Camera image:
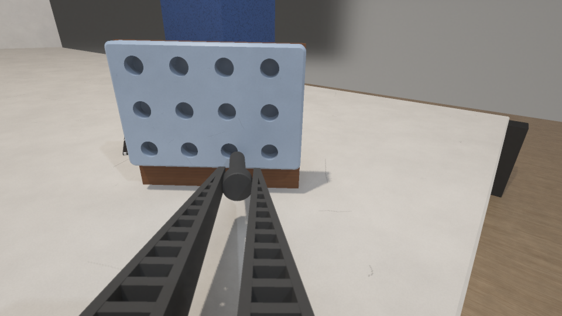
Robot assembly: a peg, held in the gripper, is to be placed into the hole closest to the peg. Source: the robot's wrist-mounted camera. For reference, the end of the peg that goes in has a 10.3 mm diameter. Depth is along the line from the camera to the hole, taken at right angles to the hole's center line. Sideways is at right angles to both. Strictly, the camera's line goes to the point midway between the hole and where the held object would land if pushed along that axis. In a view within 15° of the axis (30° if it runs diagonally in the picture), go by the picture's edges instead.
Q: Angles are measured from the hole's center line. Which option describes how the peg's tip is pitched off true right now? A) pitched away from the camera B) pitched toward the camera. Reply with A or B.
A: A

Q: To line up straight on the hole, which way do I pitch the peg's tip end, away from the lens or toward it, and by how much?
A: Toward the lens, 9°

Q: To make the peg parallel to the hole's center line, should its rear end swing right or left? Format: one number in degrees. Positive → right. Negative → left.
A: -6

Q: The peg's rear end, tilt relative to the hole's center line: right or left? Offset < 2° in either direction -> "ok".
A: right

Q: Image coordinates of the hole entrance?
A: (229, 151)

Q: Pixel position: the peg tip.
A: (237, 158)

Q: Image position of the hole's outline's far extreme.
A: (226, 158)

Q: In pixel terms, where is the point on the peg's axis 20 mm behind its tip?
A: (237, 168)

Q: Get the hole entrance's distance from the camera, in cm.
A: 20.1 cm

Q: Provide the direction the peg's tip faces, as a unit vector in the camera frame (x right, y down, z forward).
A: [-0.15, -0.32, 0.94]

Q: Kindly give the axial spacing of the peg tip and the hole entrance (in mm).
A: 3.9

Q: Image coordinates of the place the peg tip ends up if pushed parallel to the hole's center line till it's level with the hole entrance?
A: (238, 156)
